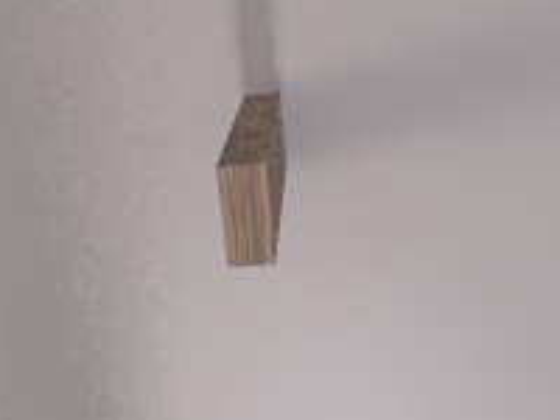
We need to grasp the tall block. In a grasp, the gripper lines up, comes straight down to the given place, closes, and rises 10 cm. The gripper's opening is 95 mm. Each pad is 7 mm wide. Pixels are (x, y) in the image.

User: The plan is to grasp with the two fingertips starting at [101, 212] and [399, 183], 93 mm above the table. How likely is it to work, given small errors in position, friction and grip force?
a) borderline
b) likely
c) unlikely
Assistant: b
